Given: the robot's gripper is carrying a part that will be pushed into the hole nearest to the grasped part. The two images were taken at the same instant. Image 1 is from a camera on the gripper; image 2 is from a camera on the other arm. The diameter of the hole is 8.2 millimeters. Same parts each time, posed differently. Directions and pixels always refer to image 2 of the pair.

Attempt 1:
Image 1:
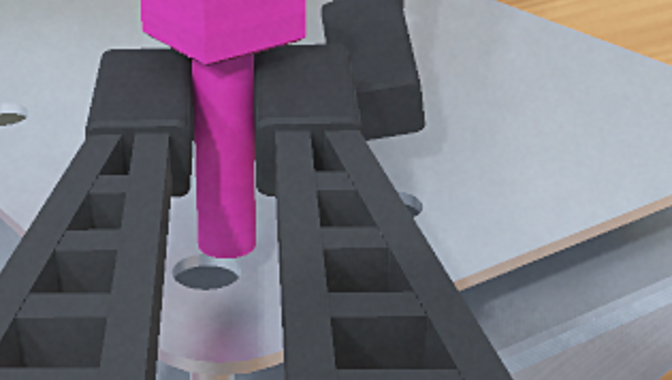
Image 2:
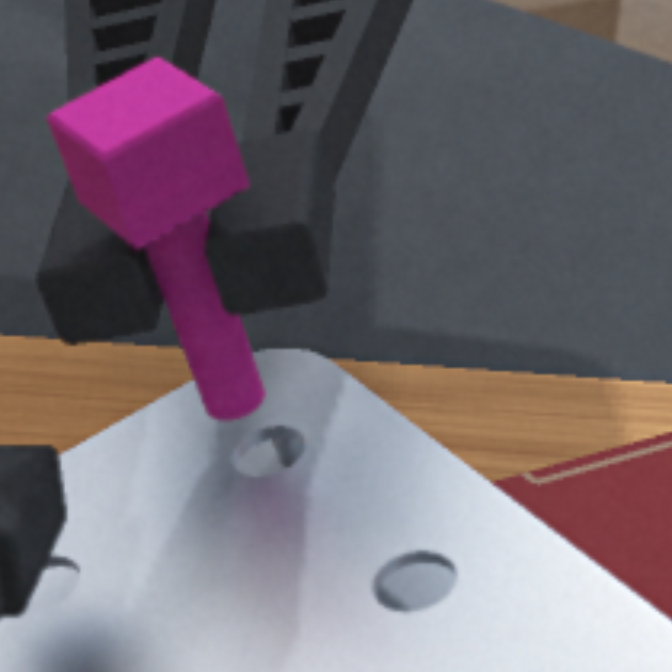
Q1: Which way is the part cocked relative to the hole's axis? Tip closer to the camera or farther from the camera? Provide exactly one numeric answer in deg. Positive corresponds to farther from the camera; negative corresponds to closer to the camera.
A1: 1
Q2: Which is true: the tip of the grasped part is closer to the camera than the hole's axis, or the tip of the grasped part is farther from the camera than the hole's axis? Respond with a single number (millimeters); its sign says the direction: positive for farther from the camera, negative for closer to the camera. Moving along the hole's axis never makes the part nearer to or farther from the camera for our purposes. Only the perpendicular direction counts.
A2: 3.3
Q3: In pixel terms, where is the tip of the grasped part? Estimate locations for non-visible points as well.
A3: (234, 400)
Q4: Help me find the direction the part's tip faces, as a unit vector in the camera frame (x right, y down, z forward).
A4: [0.25, 0.68, 0.69]
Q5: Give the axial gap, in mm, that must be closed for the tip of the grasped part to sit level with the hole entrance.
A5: 5.3 mm

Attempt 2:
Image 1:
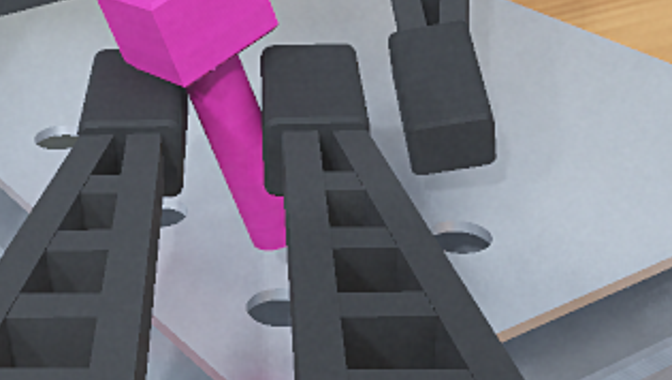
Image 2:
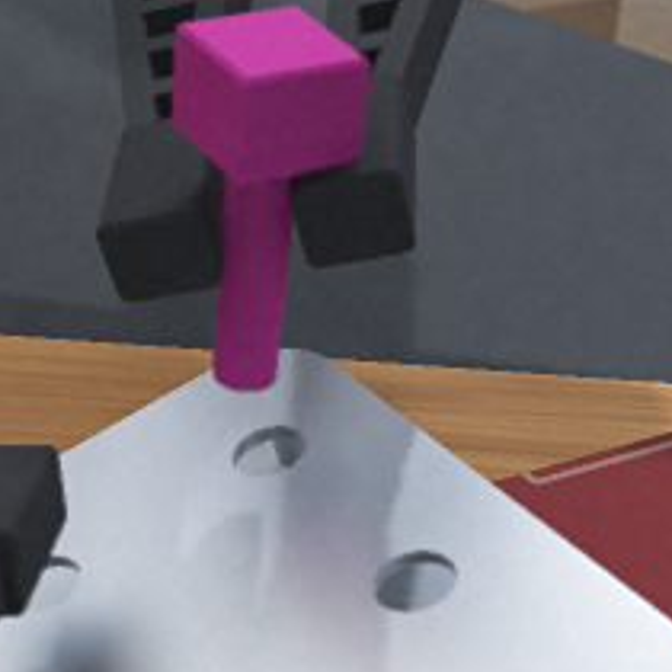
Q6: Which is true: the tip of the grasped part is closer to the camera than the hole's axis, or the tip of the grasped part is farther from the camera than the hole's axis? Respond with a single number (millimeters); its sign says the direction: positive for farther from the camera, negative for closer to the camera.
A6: -0.1
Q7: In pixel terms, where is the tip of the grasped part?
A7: (244, 373)
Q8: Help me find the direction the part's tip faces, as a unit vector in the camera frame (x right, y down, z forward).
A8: [-0.08, 0.73, 0.67]
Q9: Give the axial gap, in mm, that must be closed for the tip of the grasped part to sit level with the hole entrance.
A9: 10.4 mm

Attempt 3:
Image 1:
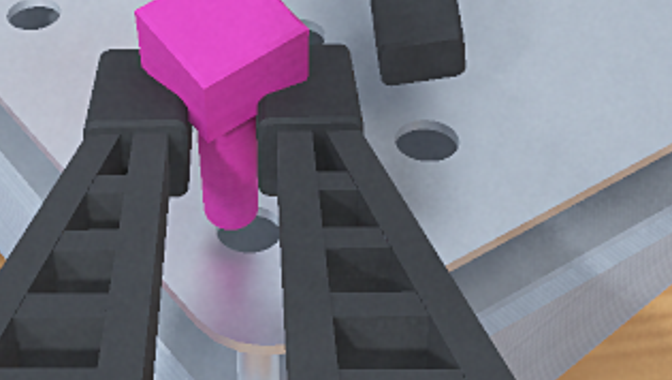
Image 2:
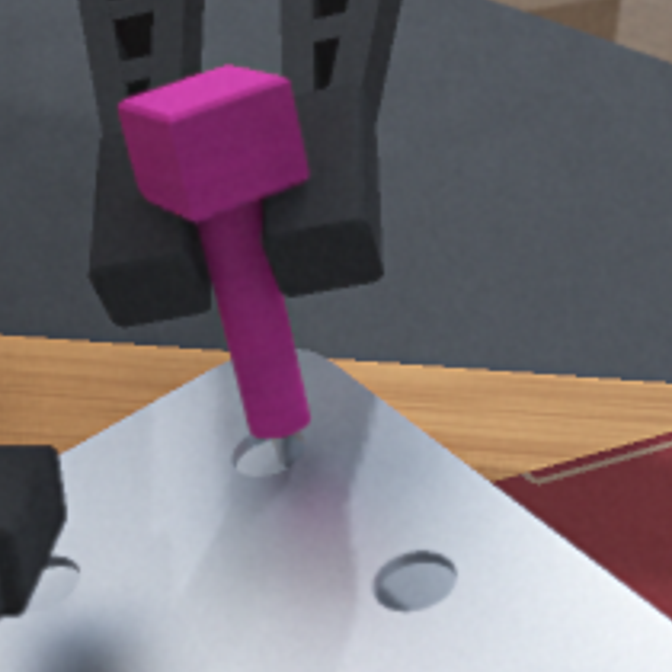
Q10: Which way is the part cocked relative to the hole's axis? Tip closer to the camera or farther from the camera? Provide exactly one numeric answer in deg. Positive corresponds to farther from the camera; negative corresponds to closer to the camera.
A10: -13
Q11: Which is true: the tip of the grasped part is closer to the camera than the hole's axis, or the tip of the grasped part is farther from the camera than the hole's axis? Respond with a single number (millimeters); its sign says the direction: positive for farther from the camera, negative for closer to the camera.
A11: -0.9
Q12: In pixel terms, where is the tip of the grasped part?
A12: (280, 424)
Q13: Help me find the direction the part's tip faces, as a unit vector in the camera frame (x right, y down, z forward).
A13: [0.21, 0.84, 0.50]
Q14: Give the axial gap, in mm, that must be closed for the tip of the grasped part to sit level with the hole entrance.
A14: 3.5 mm

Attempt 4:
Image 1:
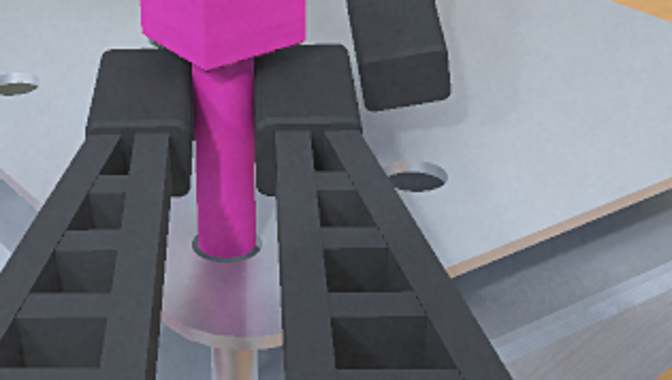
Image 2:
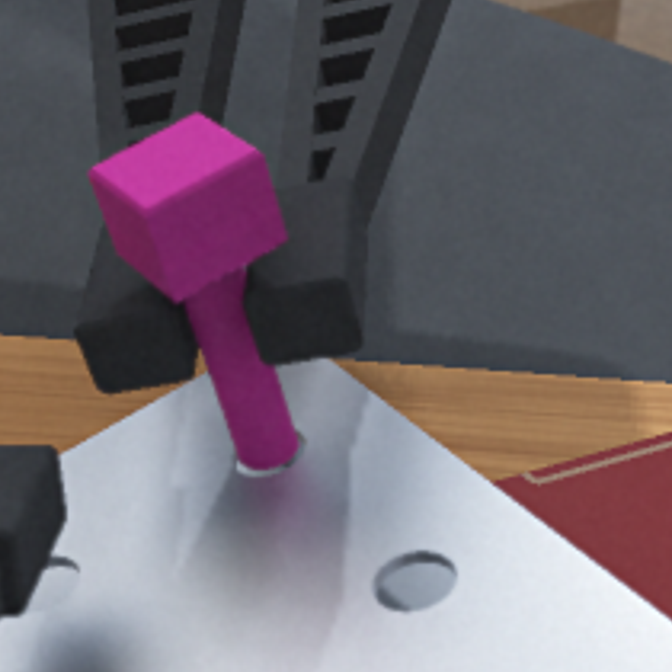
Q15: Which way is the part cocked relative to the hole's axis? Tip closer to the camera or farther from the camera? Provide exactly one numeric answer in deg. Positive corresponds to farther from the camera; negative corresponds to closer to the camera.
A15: 0
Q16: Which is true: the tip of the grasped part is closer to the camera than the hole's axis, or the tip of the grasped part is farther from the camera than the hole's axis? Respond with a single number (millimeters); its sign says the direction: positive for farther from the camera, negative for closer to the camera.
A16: 0.0
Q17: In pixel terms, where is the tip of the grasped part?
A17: (268, 449)
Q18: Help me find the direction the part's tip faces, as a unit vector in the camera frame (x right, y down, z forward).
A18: [0.25, 0.70, 0.67]
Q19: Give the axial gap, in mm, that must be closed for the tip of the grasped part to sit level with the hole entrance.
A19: 0.1 mm

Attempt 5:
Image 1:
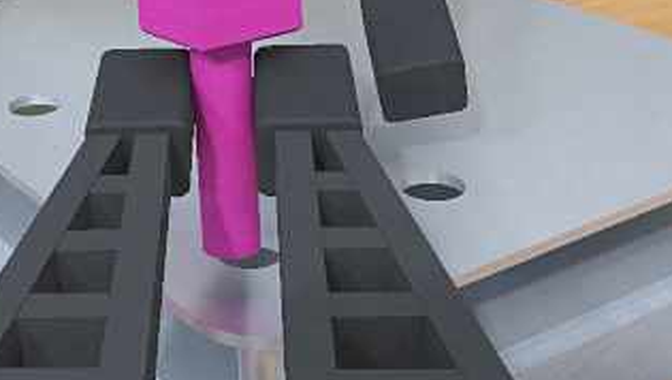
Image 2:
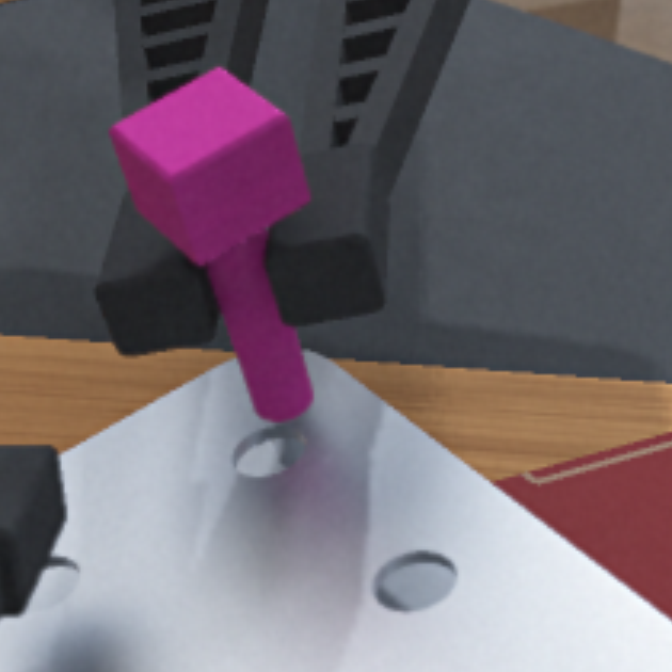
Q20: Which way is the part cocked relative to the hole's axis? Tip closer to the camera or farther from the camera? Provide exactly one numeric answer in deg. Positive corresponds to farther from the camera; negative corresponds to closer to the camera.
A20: 5
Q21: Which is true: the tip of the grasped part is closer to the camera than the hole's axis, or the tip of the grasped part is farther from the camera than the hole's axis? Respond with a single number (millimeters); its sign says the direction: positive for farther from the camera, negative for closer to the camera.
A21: 3.7
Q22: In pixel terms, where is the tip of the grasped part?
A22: (283, 400)
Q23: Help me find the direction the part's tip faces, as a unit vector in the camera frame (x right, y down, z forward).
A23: [0.23, 0.63, 0.74]
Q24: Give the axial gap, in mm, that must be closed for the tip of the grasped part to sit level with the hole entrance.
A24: 3.1 mm

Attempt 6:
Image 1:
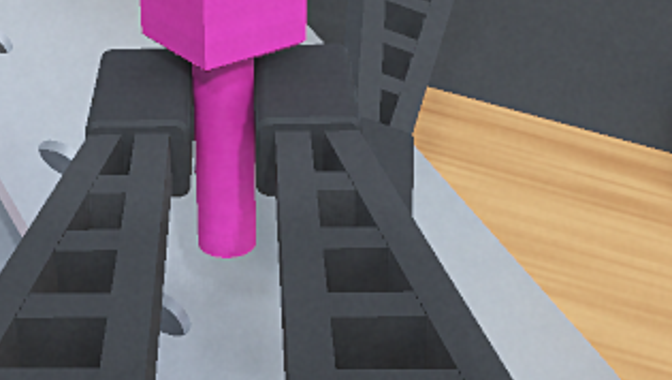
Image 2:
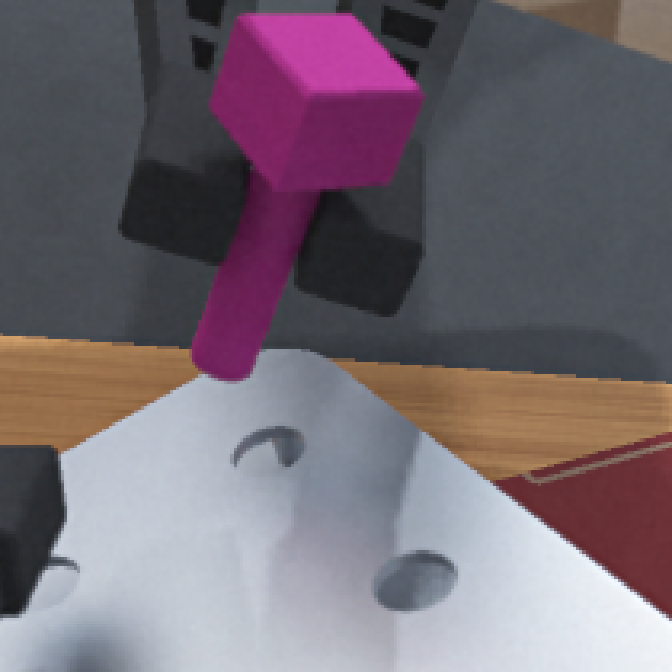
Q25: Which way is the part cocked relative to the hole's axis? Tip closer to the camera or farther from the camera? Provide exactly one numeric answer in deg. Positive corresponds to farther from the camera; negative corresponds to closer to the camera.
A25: 10
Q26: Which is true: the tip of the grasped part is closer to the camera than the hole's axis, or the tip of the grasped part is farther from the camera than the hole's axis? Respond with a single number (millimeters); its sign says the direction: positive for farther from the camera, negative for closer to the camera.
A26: 0.6
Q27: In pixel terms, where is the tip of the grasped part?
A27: (221, 360)
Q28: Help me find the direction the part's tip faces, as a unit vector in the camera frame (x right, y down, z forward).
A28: [-0.30, 0.65, 0.70]
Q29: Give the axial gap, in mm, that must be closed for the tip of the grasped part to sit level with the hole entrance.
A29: 12.5 mm
